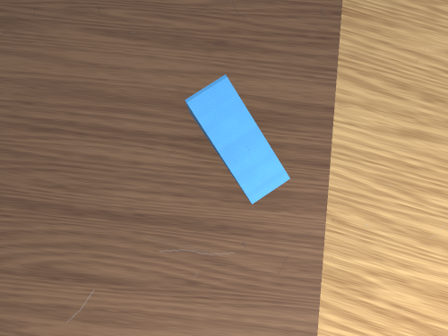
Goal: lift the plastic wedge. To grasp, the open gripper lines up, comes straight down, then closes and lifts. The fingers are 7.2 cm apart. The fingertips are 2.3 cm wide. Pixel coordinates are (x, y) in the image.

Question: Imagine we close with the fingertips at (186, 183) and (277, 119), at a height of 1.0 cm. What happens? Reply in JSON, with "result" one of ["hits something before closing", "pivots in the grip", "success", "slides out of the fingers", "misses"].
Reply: {"result": "success"}
